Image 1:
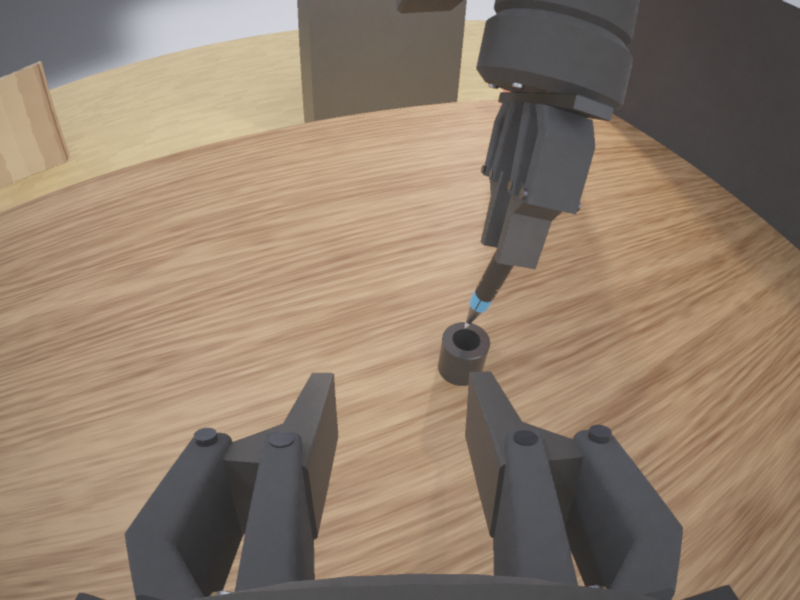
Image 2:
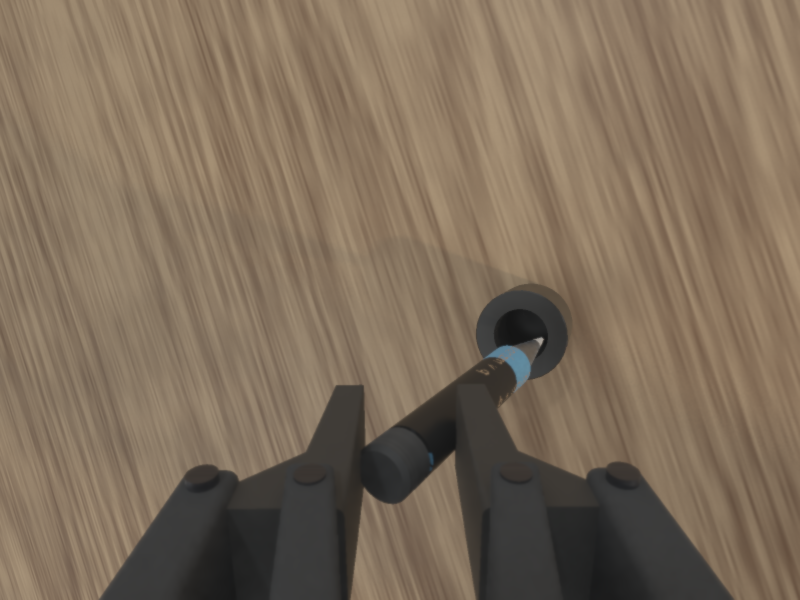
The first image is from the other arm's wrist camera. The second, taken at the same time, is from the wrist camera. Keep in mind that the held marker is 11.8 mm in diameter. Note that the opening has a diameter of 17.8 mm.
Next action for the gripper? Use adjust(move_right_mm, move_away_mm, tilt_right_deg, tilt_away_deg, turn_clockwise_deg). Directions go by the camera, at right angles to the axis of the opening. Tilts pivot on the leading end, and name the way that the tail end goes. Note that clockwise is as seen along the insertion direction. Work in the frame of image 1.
adjust(2.2, -6.8, -10, 9, 0)
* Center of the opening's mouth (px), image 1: [466, 339]
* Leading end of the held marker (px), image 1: [465, 327]
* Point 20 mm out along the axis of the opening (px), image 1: [471, 317]
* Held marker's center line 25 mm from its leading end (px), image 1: [477, 306]
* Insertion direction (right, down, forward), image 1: [-0.03, 0.70, 0.71]
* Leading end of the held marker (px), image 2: [541, 339]
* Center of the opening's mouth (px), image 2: [520, 335]
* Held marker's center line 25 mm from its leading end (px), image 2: [513, 363]
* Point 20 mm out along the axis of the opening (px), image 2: [510, 346]
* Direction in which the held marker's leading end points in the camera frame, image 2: [0.52, -0.20, 0.83]
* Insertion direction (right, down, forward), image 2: [0.33, -0.10, 0.94]
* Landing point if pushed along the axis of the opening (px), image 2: [542, 337]
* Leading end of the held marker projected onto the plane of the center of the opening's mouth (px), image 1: [464, 330]
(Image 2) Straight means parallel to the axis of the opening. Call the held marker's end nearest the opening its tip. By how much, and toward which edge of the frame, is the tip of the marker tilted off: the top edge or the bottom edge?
7° toward the top edge
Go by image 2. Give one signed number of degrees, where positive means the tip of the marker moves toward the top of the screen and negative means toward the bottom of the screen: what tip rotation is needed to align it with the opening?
-7
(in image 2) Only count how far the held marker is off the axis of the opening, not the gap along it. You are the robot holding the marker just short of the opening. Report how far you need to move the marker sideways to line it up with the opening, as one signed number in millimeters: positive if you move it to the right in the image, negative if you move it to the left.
-7.1 mm
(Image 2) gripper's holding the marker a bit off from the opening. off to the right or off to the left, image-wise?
to the right
